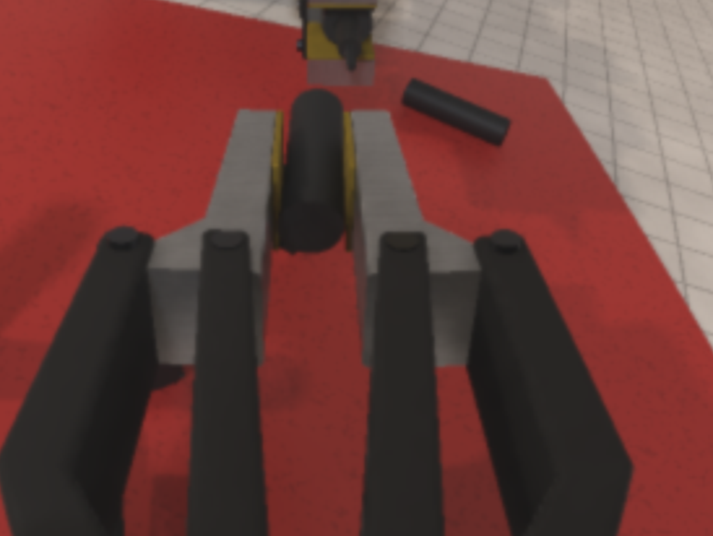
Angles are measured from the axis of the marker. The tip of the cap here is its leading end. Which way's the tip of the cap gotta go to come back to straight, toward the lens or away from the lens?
Toward
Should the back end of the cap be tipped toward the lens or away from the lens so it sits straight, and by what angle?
Away from the lens, 1.6°
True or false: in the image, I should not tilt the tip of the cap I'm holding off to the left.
False
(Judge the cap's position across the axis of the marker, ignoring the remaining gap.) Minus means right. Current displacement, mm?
9 mm
